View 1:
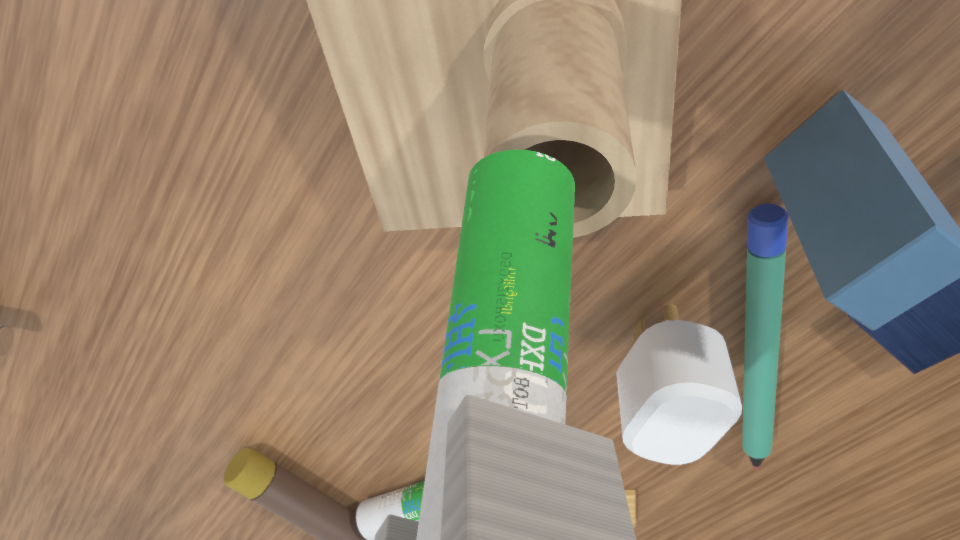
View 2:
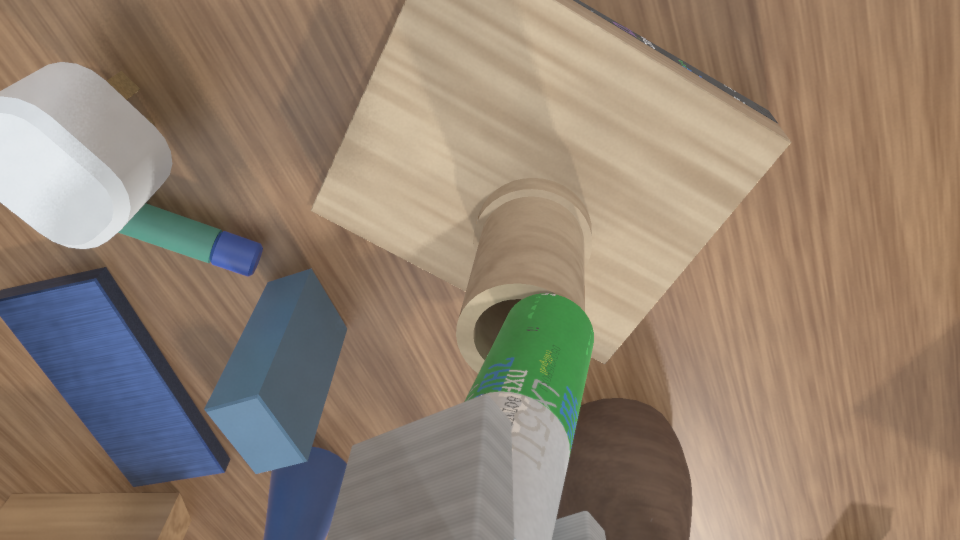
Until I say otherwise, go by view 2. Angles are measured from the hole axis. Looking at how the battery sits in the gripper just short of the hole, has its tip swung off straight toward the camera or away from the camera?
Its tip has swung 8° away from the camera.
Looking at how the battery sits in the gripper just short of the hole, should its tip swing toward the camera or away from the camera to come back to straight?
Its tip should swing 8° toward the camera.
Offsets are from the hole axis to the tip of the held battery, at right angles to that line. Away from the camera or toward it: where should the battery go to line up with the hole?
Away from it
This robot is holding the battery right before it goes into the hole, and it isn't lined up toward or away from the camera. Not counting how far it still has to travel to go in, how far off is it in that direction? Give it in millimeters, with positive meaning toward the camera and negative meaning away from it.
+4.1 mm
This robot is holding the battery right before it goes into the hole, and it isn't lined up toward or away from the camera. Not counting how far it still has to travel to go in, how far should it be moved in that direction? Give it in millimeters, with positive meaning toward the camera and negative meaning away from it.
-4.1 mm
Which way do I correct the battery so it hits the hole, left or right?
left
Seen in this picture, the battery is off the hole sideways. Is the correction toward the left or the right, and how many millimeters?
Toward the left, 5.8 mm
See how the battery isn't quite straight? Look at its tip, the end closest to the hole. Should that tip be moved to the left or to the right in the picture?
Left
